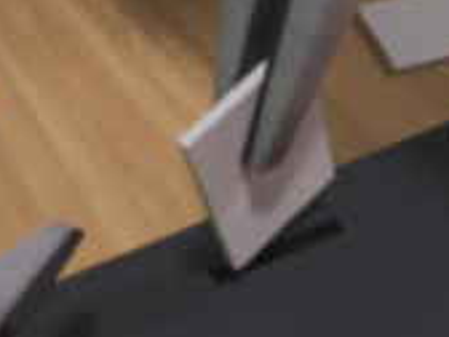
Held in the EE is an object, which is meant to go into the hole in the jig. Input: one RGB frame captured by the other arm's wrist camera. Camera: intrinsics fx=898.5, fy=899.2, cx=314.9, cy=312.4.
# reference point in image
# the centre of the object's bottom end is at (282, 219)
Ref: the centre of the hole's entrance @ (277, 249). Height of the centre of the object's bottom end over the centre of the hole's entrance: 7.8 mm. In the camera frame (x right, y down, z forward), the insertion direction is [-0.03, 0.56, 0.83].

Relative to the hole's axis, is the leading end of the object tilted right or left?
Right

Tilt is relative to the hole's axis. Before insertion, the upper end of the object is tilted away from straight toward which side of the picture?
Left

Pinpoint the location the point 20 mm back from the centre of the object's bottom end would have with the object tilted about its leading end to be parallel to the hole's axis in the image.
(282, 133)

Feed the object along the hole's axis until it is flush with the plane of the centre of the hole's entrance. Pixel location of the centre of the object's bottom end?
(282, 248)

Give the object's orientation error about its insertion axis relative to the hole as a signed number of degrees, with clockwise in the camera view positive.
-17°

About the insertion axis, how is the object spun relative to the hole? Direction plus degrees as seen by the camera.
CCW 17°

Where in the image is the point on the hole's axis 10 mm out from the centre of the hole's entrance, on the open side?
(277, 212)

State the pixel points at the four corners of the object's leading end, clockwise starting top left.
(228, 264), (325, 170), (334, 176), (237, 271)

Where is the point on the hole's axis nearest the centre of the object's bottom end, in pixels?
(277, 220)

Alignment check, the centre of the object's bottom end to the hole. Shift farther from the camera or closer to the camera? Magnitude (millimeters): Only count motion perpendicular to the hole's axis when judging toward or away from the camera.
0.2 mm closer

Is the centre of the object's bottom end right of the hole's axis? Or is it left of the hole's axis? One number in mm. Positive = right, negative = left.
0.9

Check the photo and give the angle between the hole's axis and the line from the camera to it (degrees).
38

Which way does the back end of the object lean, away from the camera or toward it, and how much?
Toward the camera, 5 degrees.

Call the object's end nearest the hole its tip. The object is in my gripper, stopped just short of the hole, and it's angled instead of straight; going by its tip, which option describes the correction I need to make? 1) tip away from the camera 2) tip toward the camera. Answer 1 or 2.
2

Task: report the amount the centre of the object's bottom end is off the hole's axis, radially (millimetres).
0.9
